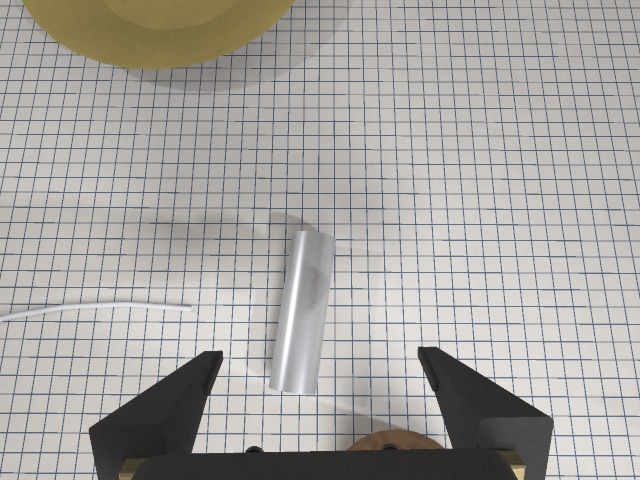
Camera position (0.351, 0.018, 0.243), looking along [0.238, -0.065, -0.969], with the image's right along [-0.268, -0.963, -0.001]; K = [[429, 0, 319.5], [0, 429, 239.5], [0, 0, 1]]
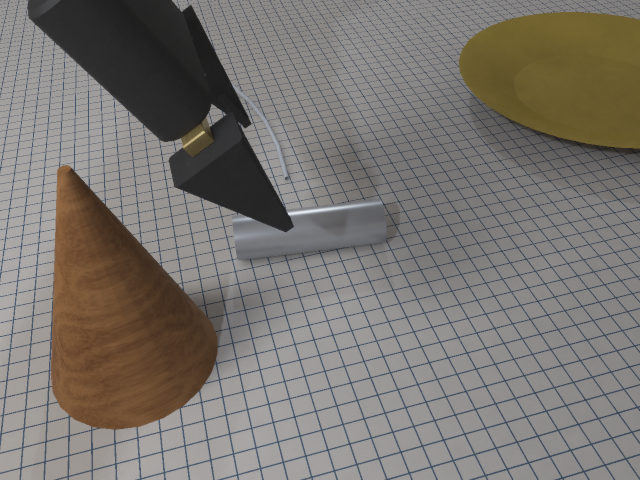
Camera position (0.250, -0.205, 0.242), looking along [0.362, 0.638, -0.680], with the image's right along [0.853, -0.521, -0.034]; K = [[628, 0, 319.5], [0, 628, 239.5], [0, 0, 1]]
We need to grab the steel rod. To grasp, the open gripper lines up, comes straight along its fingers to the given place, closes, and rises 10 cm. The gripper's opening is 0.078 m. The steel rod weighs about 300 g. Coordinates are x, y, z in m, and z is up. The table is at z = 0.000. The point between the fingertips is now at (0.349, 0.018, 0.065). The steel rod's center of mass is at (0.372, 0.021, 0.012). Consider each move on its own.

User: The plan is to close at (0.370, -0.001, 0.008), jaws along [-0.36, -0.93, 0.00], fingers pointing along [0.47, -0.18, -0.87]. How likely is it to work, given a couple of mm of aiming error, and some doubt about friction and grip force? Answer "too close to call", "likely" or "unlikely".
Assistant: likely

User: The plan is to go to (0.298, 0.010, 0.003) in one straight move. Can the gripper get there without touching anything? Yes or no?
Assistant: No

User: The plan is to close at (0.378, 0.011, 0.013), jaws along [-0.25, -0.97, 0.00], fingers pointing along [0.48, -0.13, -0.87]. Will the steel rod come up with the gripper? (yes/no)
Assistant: yes

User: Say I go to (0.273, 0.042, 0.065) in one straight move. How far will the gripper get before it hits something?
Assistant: About 0.036 m

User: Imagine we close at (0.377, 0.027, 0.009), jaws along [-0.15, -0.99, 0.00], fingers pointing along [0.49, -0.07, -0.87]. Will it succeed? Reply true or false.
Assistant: true

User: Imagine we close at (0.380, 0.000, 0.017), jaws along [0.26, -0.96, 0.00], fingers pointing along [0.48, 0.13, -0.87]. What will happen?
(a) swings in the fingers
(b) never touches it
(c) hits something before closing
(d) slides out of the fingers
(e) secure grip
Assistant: d

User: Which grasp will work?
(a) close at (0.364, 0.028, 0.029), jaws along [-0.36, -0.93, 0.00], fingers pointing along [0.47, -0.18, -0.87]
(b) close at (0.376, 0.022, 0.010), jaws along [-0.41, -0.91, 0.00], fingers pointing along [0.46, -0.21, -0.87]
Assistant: (b)

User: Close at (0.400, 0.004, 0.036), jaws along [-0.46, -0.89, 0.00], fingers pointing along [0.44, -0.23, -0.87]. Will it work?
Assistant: No.

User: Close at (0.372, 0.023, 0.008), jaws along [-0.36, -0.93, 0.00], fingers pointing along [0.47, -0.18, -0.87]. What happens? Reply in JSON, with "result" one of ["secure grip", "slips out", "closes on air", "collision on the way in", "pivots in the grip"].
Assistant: {"result": "secure grip"}

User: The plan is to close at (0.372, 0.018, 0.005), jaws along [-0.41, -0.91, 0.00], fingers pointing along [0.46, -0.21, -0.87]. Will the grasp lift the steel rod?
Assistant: Yes
